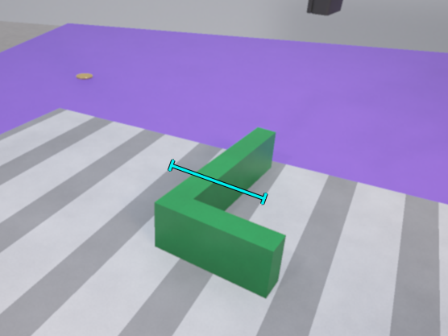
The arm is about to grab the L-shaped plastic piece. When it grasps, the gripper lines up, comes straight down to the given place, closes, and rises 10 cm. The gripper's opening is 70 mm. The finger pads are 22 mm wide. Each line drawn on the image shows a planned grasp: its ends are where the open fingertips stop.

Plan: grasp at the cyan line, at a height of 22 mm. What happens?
It's held firmly, and lifts cleanly.
